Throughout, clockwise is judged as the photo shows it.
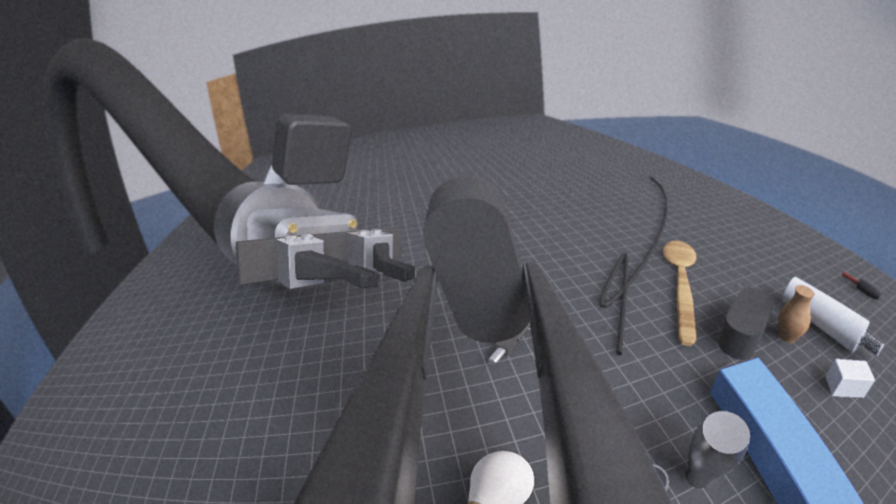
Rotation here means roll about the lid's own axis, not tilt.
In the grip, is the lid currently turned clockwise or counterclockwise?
counterclockwise
